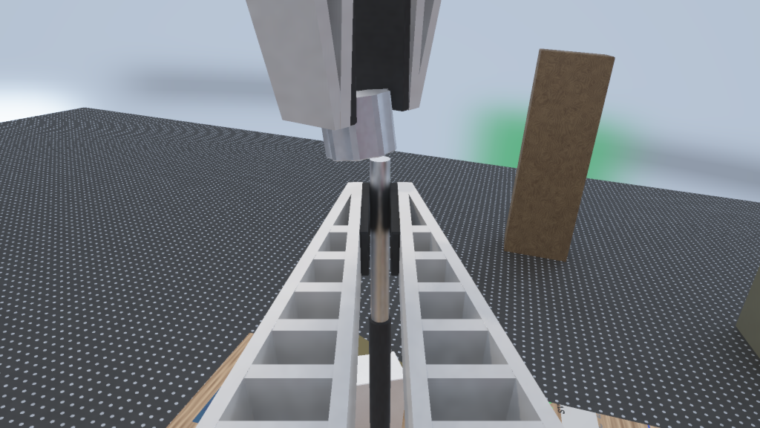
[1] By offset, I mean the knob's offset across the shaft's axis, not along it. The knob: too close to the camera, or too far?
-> Too close
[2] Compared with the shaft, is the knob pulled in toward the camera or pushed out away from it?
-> Pulled in
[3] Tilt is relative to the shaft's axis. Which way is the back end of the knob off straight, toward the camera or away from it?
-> Away from the camera, by 4°.
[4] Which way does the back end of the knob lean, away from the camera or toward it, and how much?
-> Away from the camera, 4 degrees.
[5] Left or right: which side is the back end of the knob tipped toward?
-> Left
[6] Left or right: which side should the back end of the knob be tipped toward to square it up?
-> Right
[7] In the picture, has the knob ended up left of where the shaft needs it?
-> Yes
